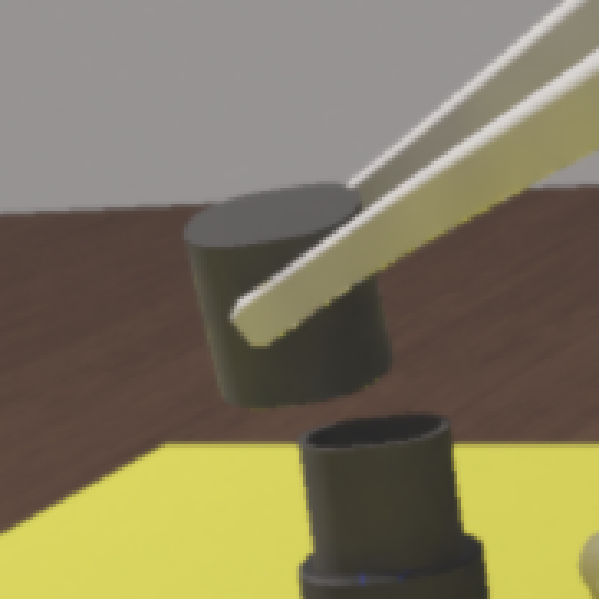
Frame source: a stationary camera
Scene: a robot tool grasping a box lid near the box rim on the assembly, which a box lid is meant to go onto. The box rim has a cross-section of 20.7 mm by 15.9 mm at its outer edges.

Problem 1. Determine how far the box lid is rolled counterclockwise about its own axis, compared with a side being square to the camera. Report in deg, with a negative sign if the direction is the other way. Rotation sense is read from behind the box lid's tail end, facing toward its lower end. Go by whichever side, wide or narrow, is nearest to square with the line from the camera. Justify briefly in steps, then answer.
Across its lower end, its midline runs from (222, 387) to (393, 361)
Square to the camera, that would run from (221, 394) to (393, 355)
So it's rolled about 11° clockwise
=> -11
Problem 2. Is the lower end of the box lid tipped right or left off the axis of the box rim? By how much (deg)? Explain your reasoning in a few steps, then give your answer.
Lower end at (307, 374)
20 mm back along its center line: (279, 247)
If it were straight, that would be at (289, 239)
The difference has a component of 10.4 px left
At about 7.01 px/mm, that's 10.4 / 7.01 = 1.5 mm
Its tail end leans asin(1.5 / 20) = 4° that way, so its lower end points right
=> Right, 4°
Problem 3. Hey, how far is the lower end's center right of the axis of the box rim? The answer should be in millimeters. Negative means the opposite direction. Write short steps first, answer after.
Lower end at (307, 374), box rim at (373, 431)
Gap along the axis ≈ 3.2 mm
Pushed straight on, it lands at (310, 396)
Its miss has a component of 57.9 px left
Scale that way ≈ 7.17 px/mm
Offset = 57.9 / 7.17 = 8.1 mm
=> -8.1
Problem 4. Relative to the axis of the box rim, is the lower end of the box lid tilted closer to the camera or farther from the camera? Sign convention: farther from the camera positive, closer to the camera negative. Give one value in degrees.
11
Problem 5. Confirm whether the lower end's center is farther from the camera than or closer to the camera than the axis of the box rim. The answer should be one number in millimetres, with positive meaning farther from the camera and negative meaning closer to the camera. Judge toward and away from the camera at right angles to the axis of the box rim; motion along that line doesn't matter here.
25.4
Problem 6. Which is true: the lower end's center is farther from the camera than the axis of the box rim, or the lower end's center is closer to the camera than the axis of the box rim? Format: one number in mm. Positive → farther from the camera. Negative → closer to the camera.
25.4
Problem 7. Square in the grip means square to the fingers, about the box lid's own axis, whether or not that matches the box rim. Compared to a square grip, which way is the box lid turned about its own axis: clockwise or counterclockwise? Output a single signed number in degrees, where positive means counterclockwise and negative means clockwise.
0
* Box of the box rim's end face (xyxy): [297, 413, 449, 450]
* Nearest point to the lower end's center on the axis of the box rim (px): (370, 408)
